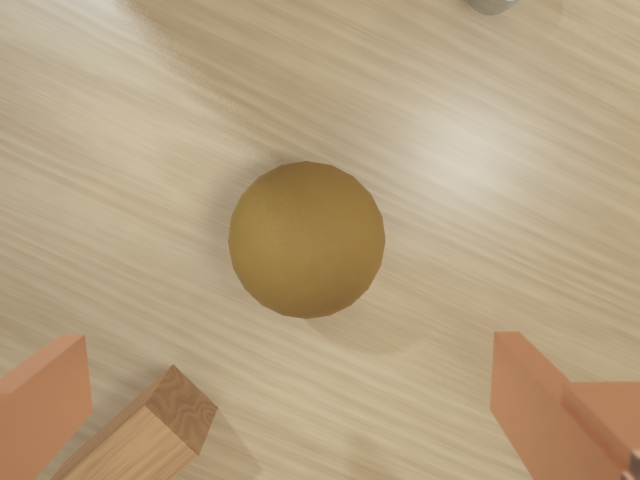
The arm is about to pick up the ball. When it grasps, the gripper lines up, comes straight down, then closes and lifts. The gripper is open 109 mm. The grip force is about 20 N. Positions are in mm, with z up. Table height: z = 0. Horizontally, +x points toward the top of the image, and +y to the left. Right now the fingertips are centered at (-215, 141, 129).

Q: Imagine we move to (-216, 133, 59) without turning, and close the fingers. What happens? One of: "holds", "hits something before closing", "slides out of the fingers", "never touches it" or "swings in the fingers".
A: slides out of the fingers

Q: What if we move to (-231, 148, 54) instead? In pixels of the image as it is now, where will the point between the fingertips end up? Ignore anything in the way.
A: (286, 326)

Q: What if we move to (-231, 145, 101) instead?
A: (283, 377)

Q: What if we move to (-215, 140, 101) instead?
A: (300, 330)

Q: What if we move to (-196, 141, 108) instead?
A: (293, 281)

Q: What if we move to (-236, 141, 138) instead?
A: (288, 457)

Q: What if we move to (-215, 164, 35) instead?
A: (253, 279)

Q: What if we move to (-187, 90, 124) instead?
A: (479, 267)
